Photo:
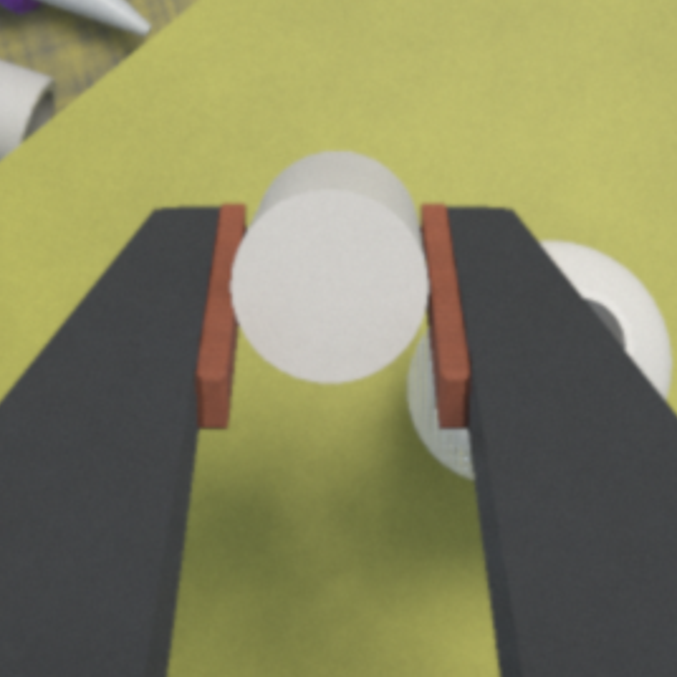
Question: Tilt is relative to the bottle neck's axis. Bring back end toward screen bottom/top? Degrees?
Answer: Toward screen top, 17.3°
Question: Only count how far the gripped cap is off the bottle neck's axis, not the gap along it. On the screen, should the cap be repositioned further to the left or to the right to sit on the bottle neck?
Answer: It should be repositioned further to the right.
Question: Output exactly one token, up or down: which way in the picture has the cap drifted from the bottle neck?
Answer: up
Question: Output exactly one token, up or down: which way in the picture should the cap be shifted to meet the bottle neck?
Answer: down
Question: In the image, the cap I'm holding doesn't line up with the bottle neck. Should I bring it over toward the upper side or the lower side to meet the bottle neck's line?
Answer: lower
